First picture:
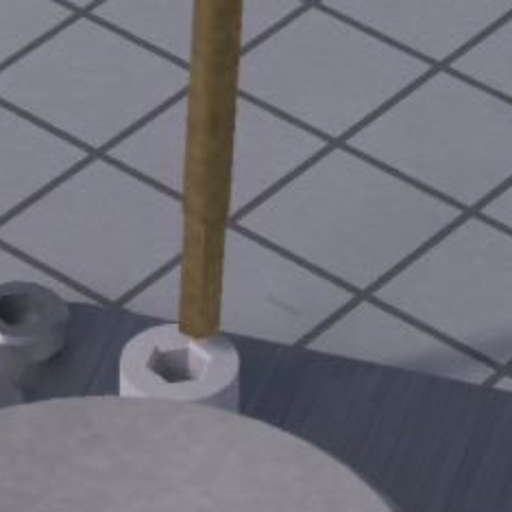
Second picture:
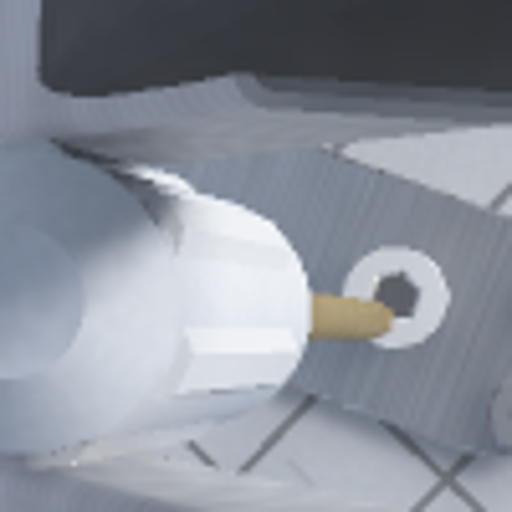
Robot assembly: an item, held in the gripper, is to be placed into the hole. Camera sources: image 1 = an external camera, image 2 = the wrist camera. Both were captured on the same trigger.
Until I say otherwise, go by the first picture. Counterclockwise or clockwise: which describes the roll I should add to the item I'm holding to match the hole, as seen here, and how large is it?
Clockwise, 17°.
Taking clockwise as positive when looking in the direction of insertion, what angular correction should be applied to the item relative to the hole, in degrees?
17°
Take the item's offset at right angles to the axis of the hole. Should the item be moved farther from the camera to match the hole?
No
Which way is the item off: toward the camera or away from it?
Away from the camera, 1.9 mm.
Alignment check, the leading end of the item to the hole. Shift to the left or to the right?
Left
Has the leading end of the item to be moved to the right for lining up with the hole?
No
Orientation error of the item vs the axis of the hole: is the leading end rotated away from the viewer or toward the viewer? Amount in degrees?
1° away
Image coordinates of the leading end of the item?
x=198, y=327
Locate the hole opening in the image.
x=179, y=361
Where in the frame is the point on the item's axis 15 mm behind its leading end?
x=209, y=148
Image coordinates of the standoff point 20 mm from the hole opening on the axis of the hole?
x=181, y=119
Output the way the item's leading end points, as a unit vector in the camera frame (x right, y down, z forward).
[-0.05, 0.80, 0.60]
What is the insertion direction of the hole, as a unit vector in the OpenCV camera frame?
[-0.01, 0.81, 0.59]
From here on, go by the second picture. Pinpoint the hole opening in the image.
x=394, y=297
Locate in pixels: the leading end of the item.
x=375, y=320
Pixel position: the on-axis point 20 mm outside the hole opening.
x=376, y=297
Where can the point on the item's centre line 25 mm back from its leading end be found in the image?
x=337, y=318
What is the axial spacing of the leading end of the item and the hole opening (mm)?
1.4
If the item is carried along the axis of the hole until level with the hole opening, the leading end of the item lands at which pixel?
x=376, y=320
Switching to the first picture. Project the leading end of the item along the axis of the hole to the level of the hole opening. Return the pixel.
x=198, y=343
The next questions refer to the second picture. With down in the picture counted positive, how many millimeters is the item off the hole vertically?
1.8 mm
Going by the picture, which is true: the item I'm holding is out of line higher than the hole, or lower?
lower
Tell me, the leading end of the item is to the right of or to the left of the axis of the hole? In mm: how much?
1.3 mm left
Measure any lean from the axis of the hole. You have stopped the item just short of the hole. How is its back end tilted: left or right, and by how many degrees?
Left, 2°
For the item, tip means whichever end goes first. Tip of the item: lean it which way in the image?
Left
